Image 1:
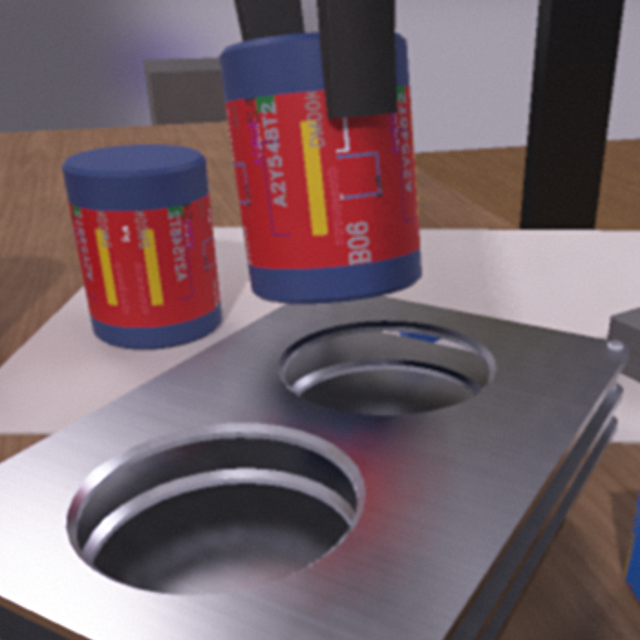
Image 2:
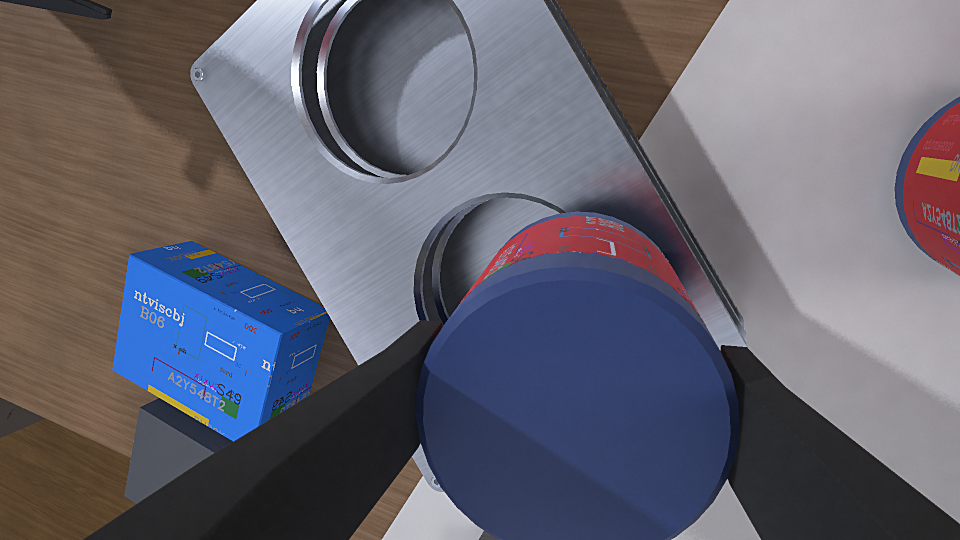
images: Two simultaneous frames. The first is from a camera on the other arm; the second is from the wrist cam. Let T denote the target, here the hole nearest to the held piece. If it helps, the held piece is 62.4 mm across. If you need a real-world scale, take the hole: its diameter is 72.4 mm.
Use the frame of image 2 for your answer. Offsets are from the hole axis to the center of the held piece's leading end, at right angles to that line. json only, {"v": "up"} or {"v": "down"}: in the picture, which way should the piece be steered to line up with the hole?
{"v": "down"}

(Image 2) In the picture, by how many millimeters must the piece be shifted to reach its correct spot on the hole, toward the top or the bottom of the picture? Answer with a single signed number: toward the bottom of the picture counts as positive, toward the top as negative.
+4.2 mm

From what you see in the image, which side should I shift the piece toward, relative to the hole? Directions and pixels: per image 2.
The left

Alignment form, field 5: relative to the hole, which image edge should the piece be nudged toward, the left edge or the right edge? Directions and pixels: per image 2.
Left edge

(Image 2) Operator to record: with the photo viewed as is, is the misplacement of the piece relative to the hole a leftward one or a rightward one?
Rightward

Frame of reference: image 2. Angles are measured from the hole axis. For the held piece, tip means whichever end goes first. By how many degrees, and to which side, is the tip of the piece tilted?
11° to the left

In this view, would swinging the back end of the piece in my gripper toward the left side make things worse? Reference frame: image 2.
No
